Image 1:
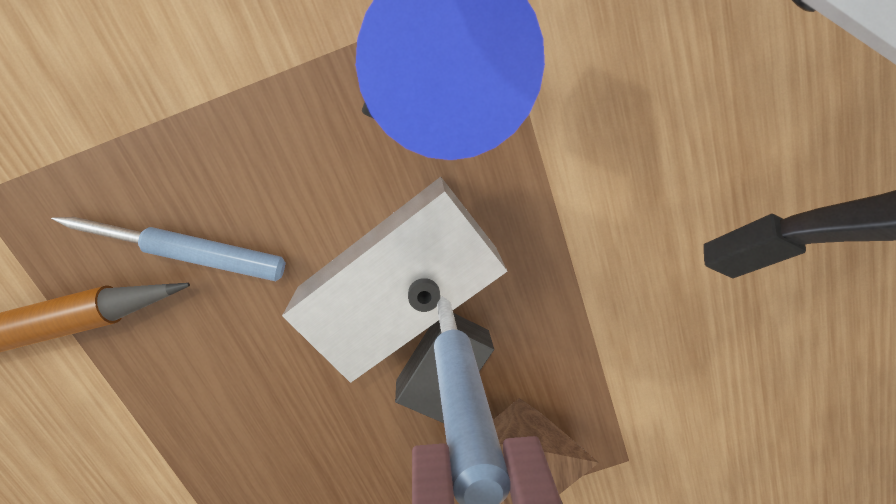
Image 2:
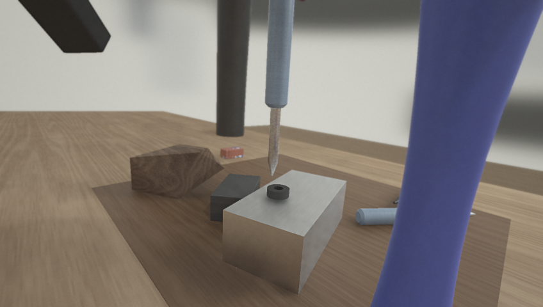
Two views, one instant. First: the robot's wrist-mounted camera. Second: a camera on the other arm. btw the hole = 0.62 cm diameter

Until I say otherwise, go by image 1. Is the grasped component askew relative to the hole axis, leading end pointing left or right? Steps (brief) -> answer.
Leading end at (442, 297)
50 mm back along its center line: (455, 361)
If it were straight, that would be at (451, 368)
The difference has a component of 4.8 px right
At about 3.27 px/mm, that's 4.8 / 3.27 = 1.5 mm
Its rear end leans asin(1.5 / 50) = 2° that way, so its leading end points left
=> Left

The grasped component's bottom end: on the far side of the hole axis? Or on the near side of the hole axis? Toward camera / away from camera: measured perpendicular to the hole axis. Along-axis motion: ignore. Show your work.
Image 1: leading end at (442, 297), hole at (424, 297)
Image 2: leading end at (272, 175), hole at (278, 188)
Let g be the gap along the axis, d the offset away from image 1's camera, and s the offset to the right in image 1
s ≈ 7.5 mm
In image 1 it looks 0.2 mm out along the axis: 0.43 g + 0.9 d - 0.04 s = 0.2
In image 2 it looks 6.9 mm out along the axis: 0.93 g + 0.31 d - 0.19 s = 6.9
Solving: g = 10.4 mm, d = -4.4 mm
=> Near side

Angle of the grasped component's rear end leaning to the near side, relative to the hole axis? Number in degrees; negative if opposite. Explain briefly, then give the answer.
Leading end at (442, 297)
50 mm back along its center line: (455, 361)
If it were straight, that would be at (451, 368)
The difference has a component of 5.9 px to the near side
At about 2.8 px/mm, that's 5.9 / 2.8 = 2.1 mm
Its rear end leans asin(2.1 / 50) = 2° that way, so its leading end points to the far side
=> 2
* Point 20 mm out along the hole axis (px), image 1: (425, 320)
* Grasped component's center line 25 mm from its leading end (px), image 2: (274, 132)
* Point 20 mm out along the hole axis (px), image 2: (280, 156)
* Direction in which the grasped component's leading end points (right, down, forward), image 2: [-0.05, 0.96, 0.28]
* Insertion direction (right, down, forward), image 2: [-0.06, 0.97, 0.23]
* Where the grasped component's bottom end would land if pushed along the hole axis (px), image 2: (271, 192)
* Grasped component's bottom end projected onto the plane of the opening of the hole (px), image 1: (440, 286)
